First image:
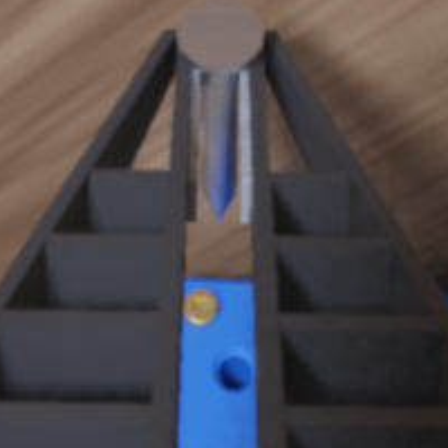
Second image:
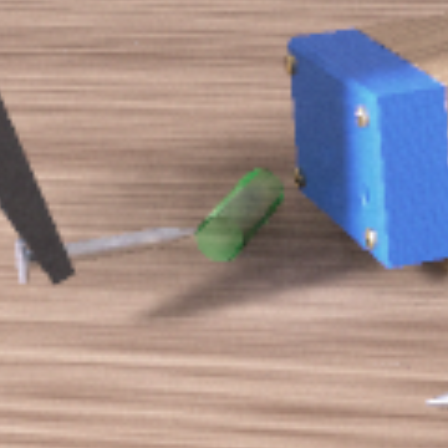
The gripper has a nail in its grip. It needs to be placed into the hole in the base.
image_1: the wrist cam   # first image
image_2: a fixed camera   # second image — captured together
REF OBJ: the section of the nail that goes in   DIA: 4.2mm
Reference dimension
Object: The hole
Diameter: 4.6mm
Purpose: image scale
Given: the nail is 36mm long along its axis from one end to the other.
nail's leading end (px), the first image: (219, 217)
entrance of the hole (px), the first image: (235, 370)
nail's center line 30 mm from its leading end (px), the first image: (220, 68)
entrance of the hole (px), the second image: (364, 197)
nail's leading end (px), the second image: (195, 231)
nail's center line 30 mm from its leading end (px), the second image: (50, 256)
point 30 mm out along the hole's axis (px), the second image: (229, 220)
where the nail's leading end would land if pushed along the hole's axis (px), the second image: (368, 202)
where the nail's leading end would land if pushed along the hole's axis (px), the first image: (218, 365)
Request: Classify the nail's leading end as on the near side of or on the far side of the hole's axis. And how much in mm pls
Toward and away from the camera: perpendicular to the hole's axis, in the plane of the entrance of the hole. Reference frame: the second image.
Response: near side, 2.2 mm
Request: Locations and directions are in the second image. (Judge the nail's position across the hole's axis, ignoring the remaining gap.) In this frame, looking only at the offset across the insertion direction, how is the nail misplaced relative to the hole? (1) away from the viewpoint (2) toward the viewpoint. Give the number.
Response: 2
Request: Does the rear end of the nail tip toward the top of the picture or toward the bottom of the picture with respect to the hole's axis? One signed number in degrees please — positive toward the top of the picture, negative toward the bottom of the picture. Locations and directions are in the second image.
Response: 0
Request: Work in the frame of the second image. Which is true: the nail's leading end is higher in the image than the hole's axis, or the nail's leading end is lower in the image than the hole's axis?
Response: lower
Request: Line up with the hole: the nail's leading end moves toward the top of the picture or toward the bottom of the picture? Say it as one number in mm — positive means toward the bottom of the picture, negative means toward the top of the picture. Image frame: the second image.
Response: -1.2
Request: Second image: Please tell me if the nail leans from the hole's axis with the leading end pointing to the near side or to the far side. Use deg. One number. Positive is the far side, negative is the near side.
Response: 0
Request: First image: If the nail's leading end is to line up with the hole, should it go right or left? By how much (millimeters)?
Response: right, 2.4 mm
